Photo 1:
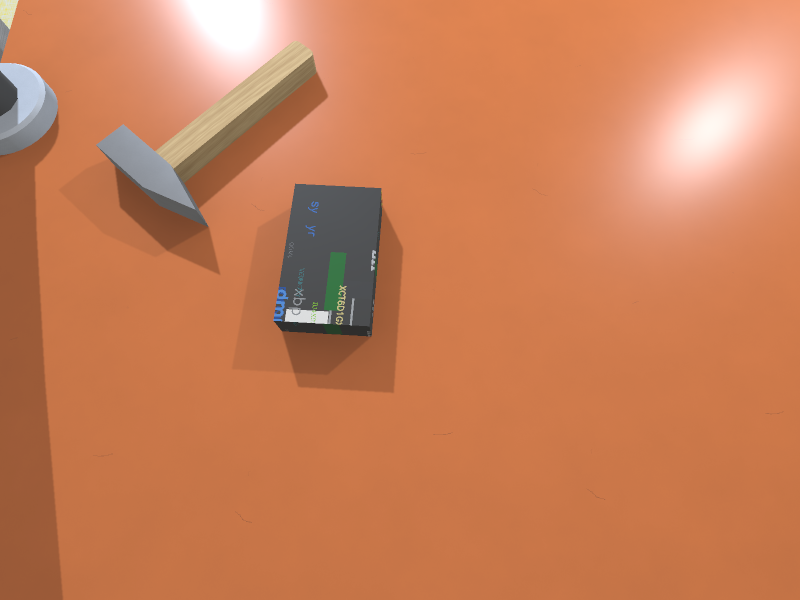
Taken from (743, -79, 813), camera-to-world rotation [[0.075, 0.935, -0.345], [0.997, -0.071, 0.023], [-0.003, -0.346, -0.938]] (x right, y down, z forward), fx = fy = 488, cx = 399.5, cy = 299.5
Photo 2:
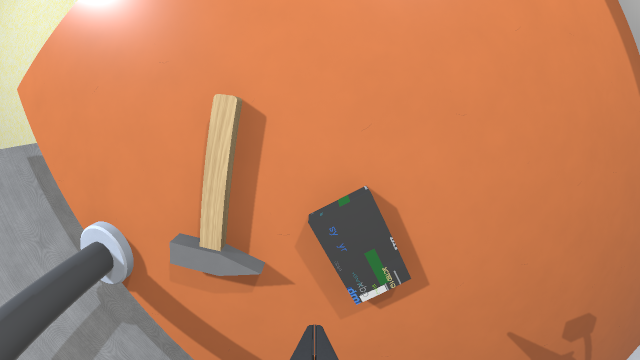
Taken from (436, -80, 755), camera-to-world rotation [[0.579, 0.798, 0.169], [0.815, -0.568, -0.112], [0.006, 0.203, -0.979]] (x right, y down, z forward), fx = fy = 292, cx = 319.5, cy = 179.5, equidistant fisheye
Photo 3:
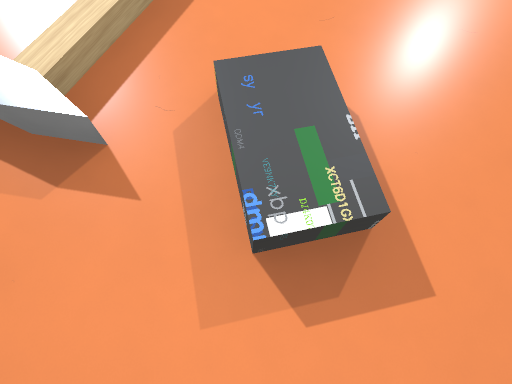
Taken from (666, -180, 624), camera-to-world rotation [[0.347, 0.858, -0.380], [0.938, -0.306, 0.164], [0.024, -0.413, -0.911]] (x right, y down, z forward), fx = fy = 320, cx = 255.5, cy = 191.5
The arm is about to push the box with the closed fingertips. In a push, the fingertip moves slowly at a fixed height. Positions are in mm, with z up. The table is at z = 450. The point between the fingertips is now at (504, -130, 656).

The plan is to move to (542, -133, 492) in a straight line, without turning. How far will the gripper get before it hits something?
All the way
